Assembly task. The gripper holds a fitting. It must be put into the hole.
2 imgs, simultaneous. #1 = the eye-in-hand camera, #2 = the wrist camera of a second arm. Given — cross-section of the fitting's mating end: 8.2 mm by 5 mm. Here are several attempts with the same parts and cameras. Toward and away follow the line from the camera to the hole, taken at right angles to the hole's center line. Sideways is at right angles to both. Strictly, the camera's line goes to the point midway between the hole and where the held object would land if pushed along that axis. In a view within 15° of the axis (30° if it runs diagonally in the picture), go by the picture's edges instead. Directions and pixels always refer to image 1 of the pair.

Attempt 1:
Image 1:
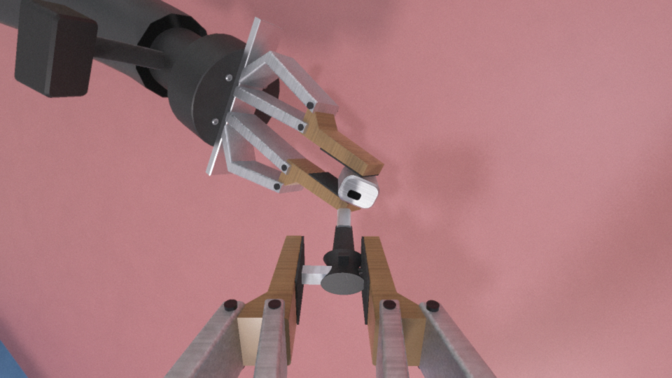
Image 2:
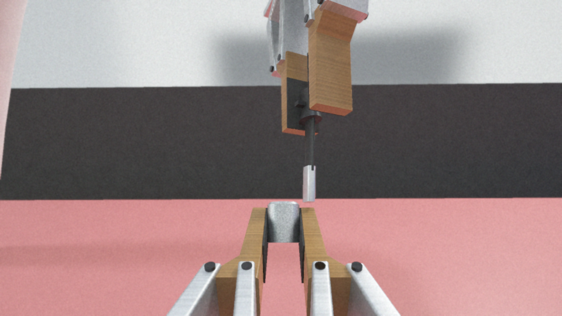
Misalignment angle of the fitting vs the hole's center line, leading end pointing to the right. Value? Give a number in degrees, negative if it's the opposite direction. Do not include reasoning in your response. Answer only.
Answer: +2

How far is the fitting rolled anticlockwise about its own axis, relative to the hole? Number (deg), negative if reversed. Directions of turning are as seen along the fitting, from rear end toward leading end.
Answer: +23

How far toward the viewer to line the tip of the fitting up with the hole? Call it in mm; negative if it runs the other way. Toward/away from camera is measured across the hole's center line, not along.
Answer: +10.2
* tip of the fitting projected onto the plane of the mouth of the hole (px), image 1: x=344, y=211
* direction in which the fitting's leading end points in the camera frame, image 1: [0.02, -0.43, 0.90]

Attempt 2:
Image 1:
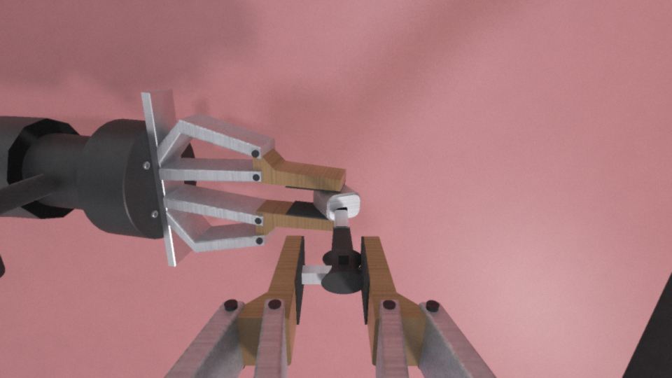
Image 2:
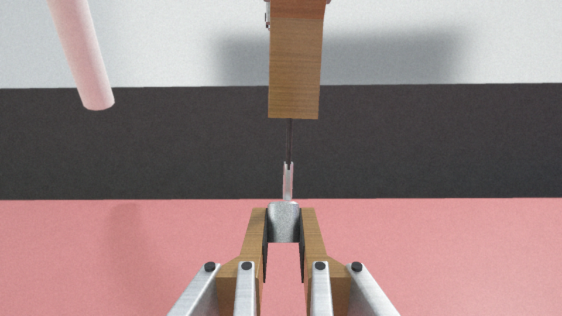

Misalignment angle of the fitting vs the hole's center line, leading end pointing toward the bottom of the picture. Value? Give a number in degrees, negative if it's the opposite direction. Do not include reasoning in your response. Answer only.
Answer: -19

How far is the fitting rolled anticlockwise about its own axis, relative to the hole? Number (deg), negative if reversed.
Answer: +2

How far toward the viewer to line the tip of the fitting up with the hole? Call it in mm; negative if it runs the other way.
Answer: -1.3
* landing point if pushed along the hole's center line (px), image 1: x=339, y=211
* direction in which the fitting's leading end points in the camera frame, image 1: [-0.01, -0.41, 0.91]

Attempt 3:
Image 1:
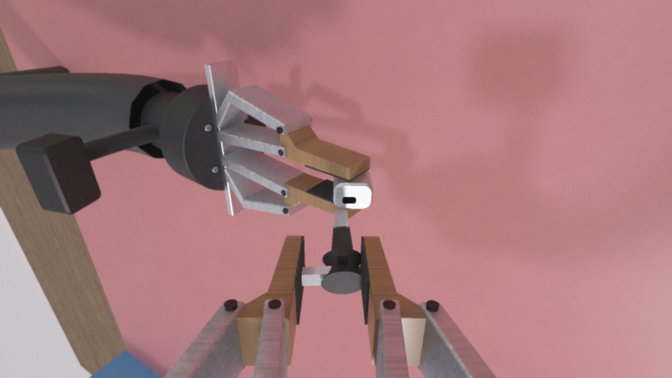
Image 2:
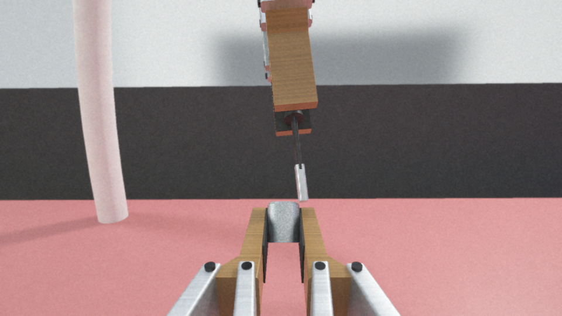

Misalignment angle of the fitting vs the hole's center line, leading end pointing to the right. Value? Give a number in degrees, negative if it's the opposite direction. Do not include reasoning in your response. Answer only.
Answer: -1

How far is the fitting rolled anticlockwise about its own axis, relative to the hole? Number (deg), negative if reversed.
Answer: +3

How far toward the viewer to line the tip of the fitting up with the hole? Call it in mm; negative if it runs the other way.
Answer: +8.7
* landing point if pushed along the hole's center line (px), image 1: x=340, y=213
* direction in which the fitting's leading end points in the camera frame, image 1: [-0.01, -0.41, 0.91]

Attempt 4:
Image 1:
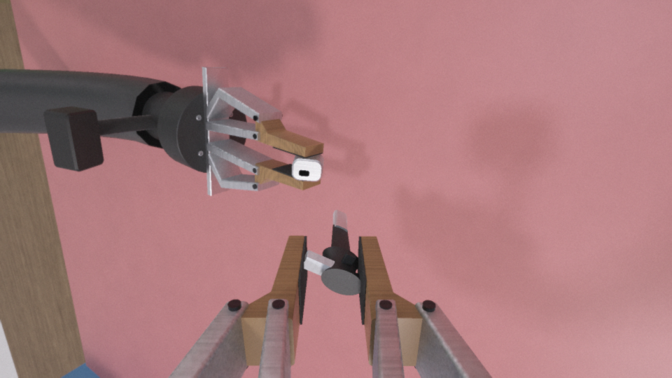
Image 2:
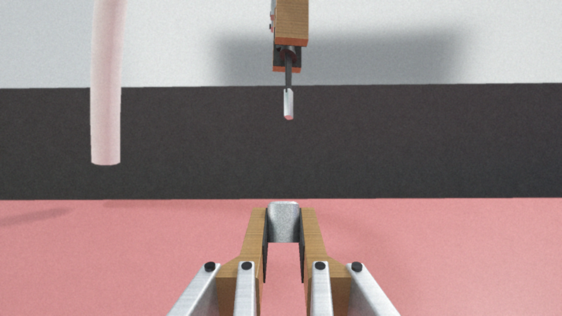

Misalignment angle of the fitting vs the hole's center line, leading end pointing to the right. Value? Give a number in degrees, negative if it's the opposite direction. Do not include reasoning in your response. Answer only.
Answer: 0

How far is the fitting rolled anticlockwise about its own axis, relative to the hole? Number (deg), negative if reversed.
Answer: -22

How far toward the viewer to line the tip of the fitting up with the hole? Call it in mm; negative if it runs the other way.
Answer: +1.3
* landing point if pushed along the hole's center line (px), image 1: x=338, y=178
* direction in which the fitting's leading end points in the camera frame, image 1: [-0.01, -0.39, 0.92]

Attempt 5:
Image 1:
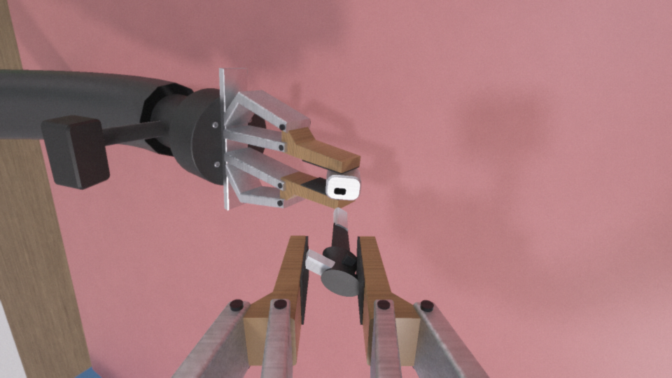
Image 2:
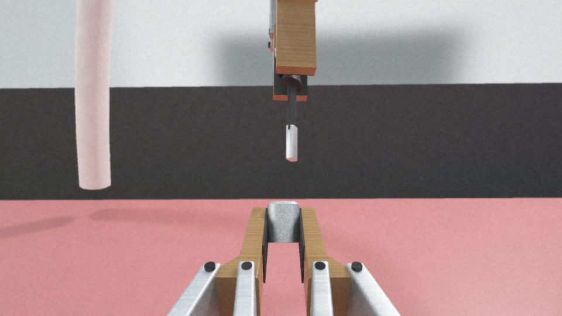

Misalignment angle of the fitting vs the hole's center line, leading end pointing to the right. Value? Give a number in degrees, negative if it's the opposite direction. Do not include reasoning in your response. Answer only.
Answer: +1

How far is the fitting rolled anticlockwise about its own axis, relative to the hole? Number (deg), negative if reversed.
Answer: -26

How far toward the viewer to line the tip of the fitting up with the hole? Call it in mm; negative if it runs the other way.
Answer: +2.8
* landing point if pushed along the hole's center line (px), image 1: x=339, y=195
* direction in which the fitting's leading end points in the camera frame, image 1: [0.00, -0.42, 0.91]

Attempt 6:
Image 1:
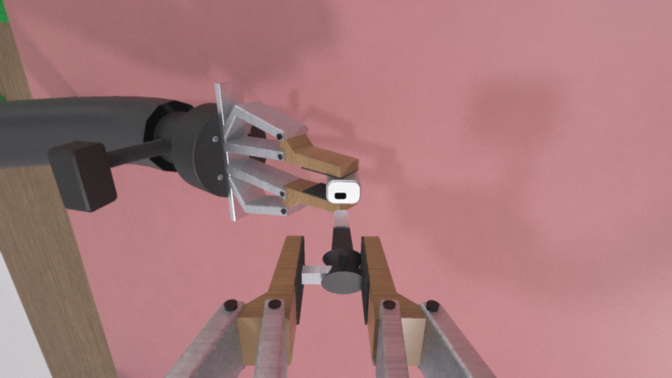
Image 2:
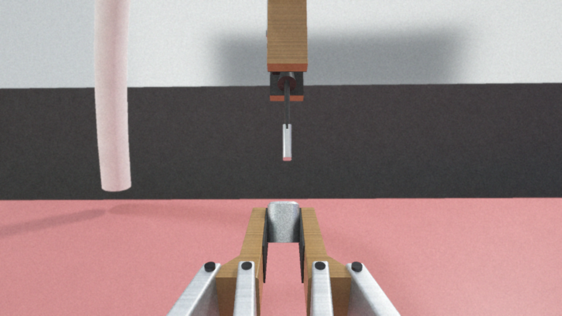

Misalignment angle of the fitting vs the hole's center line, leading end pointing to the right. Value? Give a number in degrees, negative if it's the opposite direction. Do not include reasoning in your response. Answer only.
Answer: 0

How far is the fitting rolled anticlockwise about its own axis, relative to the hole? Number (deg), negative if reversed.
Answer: 0

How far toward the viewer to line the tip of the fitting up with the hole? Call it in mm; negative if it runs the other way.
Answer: 0.0
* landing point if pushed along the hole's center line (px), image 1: x=340, y=195
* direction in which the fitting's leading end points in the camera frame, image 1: [-0.01, -0.41, 0.91]
